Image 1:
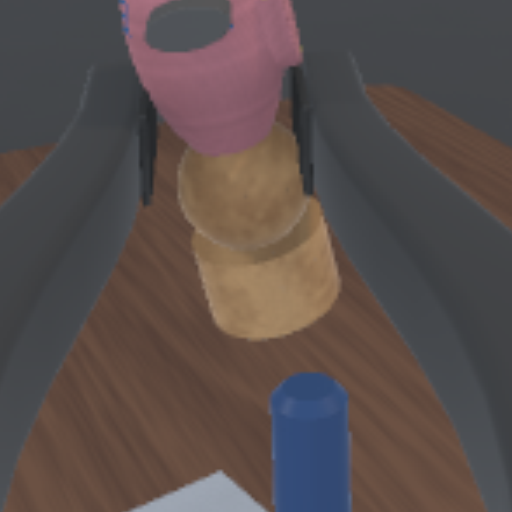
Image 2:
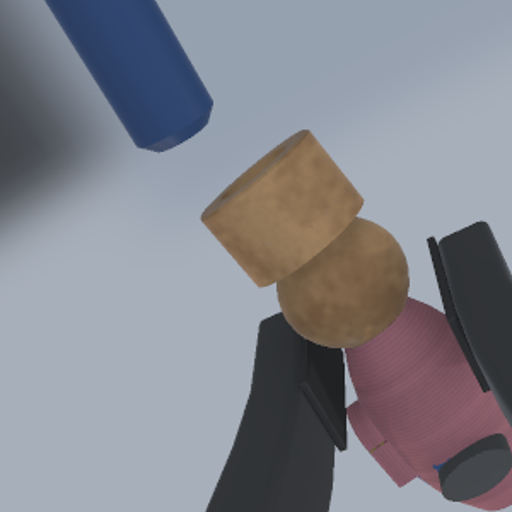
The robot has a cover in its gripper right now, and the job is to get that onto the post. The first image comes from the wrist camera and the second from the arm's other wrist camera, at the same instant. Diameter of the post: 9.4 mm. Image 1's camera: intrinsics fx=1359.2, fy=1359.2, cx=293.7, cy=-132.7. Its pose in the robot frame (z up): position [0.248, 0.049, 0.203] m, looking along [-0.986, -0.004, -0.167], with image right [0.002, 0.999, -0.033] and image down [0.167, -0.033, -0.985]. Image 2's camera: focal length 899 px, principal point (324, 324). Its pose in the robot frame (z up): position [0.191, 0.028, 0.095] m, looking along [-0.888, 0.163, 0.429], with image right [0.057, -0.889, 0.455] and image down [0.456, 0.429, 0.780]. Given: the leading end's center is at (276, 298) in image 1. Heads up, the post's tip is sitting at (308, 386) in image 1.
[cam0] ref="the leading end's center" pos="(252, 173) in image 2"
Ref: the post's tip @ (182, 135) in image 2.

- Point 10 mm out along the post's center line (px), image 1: (306, 308)
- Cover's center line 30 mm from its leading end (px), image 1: (218, 83)
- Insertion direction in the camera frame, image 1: [0.03, 0.99, 0.17]
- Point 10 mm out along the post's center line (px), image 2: (229, 214)
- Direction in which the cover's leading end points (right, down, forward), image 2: [-0.62, -0.74, -0.27]
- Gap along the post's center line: 8.6 mm
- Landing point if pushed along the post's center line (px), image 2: (214, 106)
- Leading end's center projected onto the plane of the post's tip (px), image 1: (278, 362)
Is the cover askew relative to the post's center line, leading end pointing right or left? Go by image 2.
Left
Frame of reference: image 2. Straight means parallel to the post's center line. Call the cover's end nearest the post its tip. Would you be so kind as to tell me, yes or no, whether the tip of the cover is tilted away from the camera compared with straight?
Yes
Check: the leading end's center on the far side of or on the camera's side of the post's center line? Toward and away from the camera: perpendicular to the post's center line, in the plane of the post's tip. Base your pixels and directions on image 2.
Far side
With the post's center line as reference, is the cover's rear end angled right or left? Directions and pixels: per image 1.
Left
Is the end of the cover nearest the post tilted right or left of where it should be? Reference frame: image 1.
right
